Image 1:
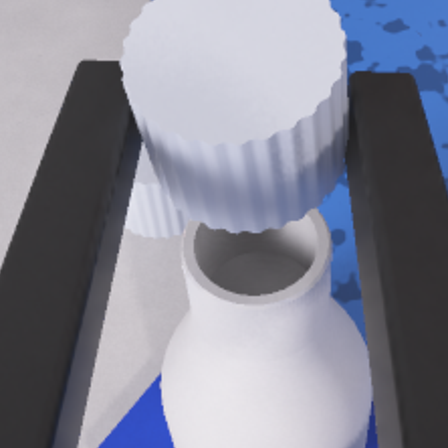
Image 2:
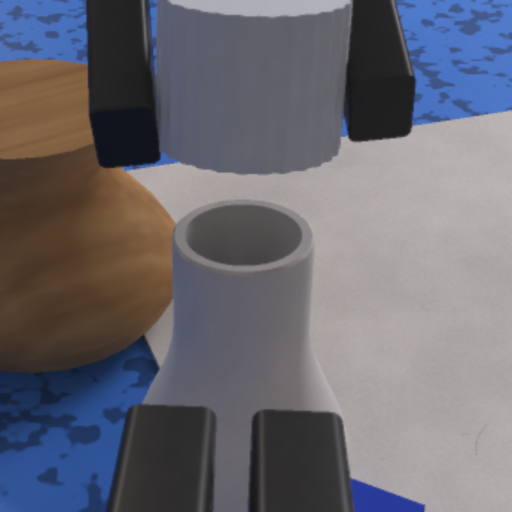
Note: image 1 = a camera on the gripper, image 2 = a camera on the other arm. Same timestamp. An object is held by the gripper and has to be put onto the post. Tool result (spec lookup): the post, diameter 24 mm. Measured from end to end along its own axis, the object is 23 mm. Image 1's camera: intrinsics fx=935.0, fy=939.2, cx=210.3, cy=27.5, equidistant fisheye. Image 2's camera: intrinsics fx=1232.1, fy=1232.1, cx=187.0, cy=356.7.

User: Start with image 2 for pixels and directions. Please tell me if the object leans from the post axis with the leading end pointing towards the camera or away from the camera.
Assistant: towards

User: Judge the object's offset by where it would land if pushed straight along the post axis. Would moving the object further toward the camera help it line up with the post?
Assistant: No

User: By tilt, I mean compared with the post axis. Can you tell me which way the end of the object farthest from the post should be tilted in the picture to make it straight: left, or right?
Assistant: Left

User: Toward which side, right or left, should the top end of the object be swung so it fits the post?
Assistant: left

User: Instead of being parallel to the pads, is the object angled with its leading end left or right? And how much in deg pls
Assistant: left, 7 deg

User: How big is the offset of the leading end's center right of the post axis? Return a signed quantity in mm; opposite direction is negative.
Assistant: 0.4
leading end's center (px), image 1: (249, 145)
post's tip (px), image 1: (255, 242)
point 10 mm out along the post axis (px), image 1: (252, 204)
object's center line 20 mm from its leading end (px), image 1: (234, 61)
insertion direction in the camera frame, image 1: [0.08, 0.74, 0.67]
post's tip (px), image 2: (243, 234)
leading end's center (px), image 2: (247, 142)
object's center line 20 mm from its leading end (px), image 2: (253, 12)
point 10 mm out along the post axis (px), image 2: (244, 181)
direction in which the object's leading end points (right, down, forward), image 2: [-0.02, 0.88, 0.48]
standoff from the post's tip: 19.0 mm
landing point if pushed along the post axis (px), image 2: (245, 246)
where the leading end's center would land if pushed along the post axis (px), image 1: (256, 222)
